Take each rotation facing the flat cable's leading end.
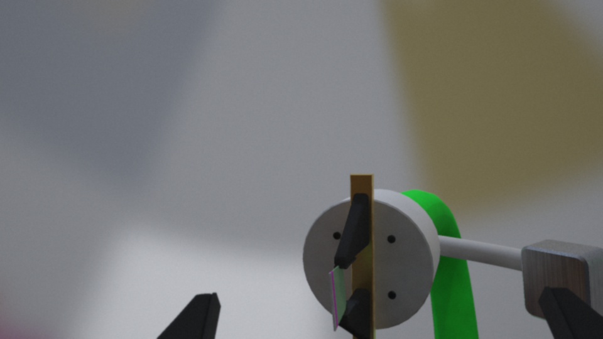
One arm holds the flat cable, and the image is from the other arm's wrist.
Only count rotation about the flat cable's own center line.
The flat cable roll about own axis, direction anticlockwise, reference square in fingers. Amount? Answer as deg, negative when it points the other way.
6

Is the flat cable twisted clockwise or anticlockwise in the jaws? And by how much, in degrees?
Anticlockwise, 6 deg

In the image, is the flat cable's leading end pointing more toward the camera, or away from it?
Toward
